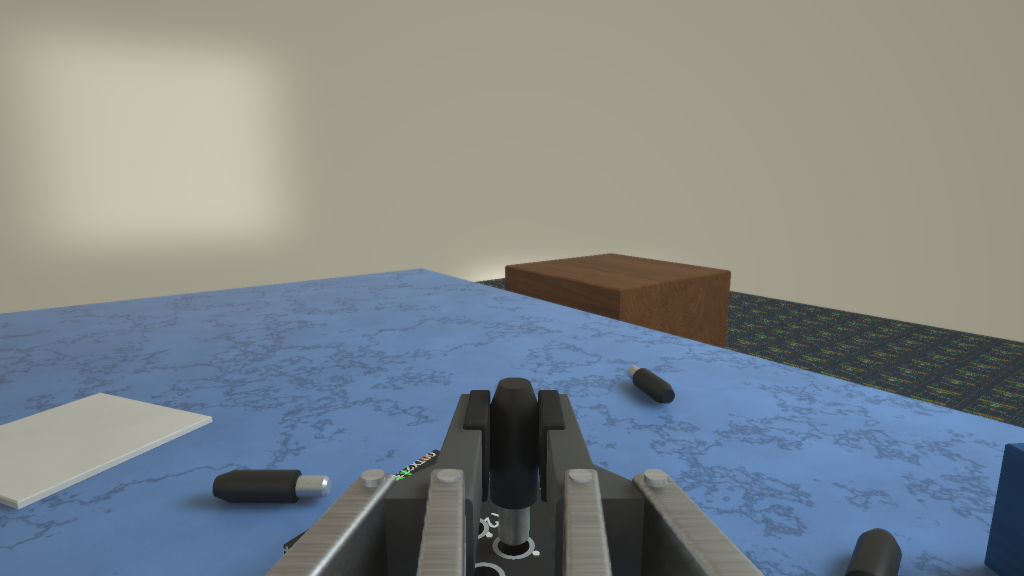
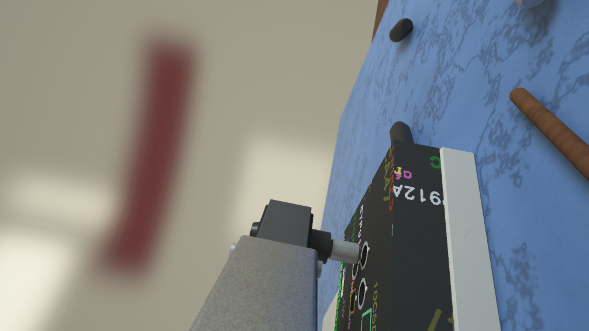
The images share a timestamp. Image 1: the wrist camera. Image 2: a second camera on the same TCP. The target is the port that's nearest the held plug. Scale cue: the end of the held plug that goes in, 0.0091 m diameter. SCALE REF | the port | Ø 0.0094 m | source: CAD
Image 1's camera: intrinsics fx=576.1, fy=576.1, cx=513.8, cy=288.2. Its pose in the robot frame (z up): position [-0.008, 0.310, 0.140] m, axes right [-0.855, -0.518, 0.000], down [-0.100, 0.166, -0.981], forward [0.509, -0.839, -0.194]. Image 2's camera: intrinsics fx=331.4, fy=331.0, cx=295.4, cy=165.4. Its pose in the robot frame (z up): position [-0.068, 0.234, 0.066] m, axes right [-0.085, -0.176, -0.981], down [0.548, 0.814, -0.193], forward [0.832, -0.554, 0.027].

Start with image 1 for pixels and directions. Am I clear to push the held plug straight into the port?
Yes. It's lined up and straight, so slide it straight in.
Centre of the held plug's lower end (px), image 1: (513, 539)
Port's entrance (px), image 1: (513, 545)
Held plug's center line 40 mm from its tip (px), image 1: (514, 411)
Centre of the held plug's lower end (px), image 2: (359, 254)
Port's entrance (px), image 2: (364, 255)
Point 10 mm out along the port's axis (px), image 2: (341, 251)
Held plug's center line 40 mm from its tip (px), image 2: (269, 236)
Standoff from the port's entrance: 2.1 mm
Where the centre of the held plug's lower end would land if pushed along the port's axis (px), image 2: (364, 255)
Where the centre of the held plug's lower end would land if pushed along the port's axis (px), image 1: (513, 545)
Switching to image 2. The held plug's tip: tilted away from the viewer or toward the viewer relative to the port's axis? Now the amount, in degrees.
0°
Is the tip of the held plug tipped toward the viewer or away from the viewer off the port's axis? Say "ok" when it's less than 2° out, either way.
ok
